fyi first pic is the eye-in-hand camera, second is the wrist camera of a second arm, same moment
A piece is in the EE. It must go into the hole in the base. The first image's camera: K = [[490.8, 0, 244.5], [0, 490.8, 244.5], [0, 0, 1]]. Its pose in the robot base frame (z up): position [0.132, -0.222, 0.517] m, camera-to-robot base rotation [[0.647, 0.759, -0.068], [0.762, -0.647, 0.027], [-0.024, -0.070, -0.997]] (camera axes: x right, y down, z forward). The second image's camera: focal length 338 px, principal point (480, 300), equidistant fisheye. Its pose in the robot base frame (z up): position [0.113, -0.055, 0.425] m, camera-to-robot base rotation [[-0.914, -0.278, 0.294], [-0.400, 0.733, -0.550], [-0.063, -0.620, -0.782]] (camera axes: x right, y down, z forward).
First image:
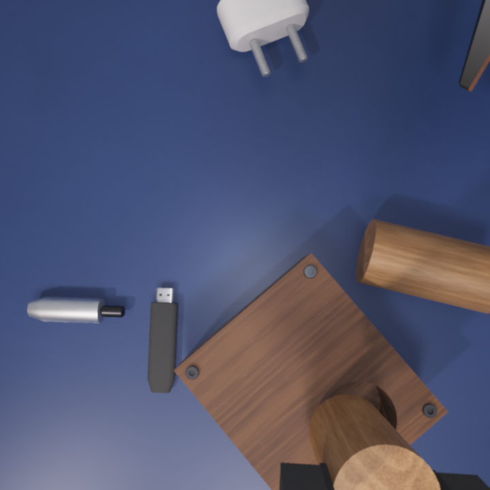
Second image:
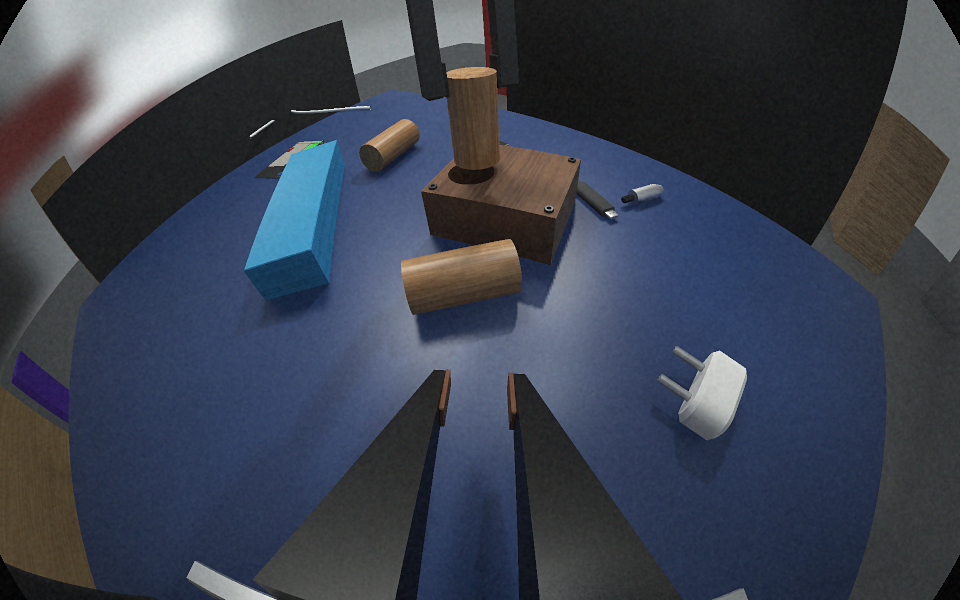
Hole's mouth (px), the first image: (359, 419)
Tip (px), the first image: (346, 433)
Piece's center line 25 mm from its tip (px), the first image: (360, 456)
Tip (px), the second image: (477, 158)
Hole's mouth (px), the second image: (471, 172)
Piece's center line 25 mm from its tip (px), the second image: (474, 123)
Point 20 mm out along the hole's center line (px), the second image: (468, 145)
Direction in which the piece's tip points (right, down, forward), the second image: [0.06, 0.62, 0.78]
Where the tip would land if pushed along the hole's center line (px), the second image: (477, 167)
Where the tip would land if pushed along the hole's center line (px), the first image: (343, 427)

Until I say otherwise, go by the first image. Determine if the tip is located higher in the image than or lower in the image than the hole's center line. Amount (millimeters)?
Lower, 3 mm

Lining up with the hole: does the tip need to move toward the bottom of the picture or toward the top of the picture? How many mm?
Up, 3 mm

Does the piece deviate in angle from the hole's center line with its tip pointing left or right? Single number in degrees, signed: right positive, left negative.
0.0

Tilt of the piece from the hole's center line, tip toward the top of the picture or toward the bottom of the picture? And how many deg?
0.0°
